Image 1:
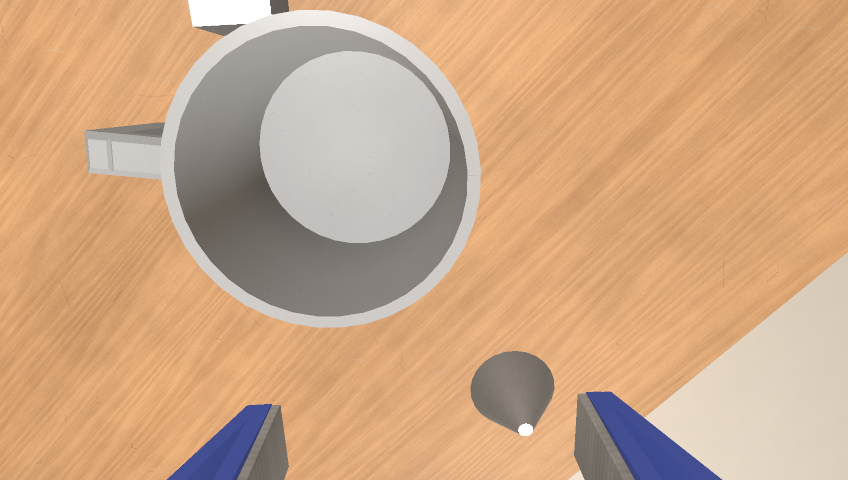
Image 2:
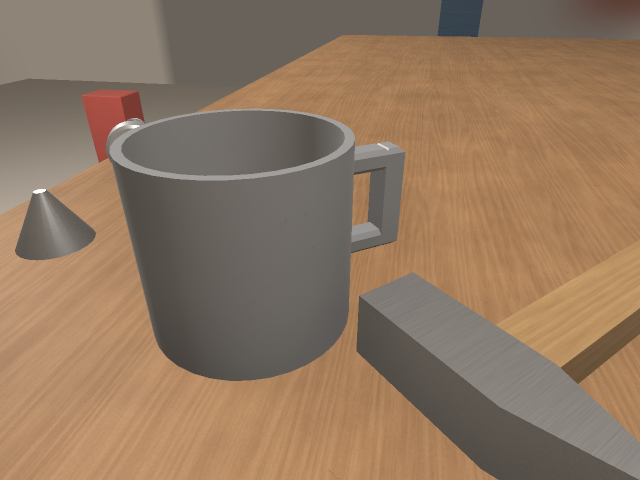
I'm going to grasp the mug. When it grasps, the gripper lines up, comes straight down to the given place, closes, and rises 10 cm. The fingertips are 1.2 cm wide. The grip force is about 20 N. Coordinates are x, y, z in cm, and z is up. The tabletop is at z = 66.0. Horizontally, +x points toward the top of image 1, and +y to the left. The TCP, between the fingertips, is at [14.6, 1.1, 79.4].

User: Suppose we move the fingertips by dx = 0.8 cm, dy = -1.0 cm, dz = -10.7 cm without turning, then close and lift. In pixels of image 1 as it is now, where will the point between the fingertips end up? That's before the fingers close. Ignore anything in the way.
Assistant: [450, 224]

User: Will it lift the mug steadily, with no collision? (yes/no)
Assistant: yes

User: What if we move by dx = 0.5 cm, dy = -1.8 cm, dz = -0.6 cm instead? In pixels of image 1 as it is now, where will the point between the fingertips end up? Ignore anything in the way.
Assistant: [530, 386]

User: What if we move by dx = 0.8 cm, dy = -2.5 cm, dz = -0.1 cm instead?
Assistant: [579, 382]

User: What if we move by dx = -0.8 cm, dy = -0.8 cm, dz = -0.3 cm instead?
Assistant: [472, 457]
